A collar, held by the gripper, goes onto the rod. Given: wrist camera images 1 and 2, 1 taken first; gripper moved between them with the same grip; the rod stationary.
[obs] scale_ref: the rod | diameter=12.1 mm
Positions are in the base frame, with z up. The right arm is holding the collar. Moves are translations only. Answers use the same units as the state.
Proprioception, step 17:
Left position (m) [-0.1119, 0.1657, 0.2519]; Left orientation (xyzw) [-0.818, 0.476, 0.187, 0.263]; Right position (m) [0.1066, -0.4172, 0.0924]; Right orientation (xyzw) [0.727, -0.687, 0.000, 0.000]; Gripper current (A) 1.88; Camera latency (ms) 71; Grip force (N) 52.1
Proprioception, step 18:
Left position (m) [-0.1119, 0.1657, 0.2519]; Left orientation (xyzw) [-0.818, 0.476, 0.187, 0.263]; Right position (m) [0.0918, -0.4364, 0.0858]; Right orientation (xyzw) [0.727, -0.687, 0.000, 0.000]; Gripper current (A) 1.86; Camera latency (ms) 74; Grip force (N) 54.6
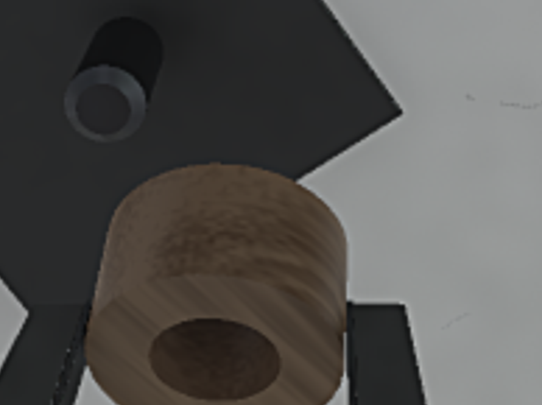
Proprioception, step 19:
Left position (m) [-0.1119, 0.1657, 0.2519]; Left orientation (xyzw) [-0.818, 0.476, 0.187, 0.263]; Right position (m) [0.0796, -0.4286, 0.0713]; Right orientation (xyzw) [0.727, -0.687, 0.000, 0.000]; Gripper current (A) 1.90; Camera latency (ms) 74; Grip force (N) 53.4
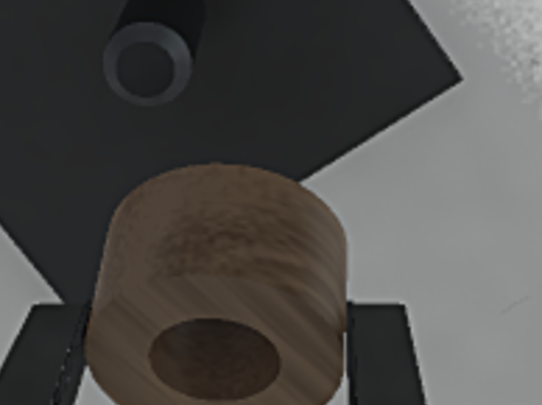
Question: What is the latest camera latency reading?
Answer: 74 ms

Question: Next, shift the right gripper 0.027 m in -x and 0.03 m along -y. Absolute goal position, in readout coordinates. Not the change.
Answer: [0.0526, -0.4586, 0.0713]
